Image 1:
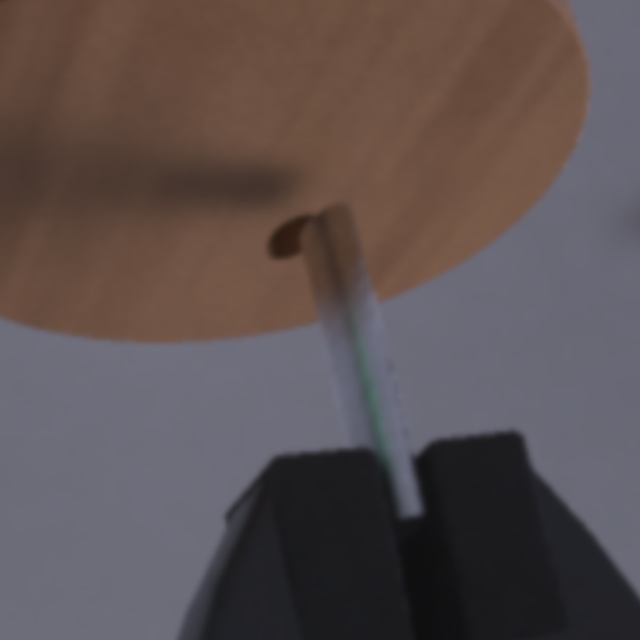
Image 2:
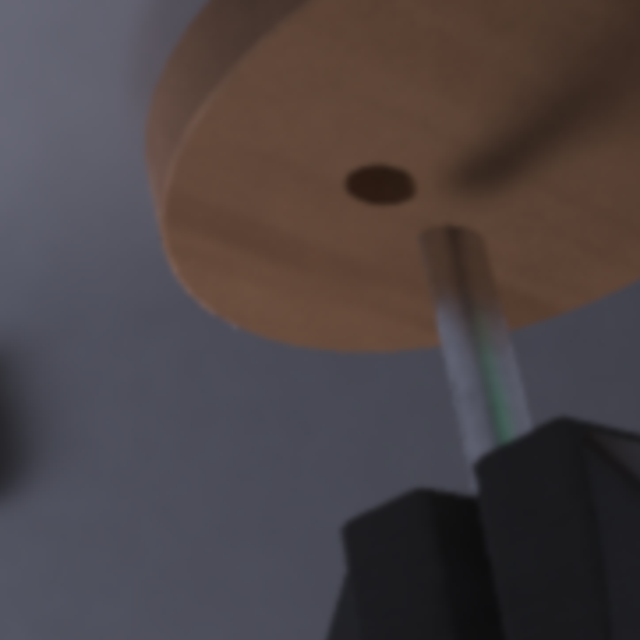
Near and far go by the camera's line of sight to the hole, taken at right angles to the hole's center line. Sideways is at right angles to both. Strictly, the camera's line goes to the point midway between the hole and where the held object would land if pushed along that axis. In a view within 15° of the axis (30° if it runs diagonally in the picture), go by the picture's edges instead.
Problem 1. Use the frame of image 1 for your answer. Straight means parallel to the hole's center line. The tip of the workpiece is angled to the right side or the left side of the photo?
It is angled to the left side.
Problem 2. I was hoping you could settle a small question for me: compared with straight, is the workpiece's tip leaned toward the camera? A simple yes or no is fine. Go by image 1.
Yes
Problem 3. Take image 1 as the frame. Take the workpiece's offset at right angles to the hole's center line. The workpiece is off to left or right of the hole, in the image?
Right
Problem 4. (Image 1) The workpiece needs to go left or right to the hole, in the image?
Left
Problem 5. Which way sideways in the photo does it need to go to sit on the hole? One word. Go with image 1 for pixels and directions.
left
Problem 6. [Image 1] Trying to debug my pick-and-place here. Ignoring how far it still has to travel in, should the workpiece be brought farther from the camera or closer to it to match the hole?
Farther
